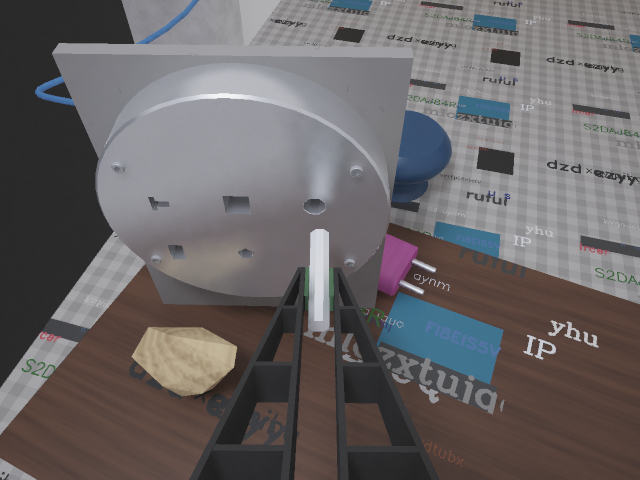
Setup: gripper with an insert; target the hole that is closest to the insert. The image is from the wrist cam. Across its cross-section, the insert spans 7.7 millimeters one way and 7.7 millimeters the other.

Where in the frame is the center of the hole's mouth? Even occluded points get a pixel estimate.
(314, 206)
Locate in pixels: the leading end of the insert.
(319, 235)
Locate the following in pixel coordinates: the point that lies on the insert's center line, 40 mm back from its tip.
(318, 317)
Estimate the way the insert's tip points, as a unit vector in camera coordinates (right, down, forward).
[0.01, -0.76, 0.65]
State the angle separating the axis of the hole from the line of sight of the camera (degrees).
46.6°
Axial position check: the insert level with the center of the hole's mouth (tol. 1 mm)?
no
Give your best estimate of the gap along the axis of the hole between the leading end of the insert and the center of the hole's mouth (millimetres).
9 mm
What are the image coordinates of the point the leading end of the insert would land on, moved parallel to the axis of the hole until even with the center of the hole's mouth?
(320, 219)
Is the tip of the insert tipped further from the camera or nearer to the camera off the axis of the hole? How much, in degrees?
further, 0.7°
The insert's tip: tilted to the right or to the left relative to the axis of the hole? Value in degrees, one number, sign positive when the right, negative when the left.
-0.8
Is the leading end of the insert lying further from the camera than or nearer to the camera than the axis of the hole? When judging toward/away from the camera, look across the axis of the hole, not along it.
further
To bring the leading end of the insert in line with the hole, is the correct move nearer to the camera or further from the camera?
nearer
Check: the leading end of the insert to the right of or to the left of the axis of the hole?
right
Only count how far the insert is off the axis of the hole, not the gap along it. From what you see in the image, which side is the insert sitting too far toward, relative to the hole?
The right
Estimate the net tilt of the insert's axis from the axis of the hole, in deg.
1.1°
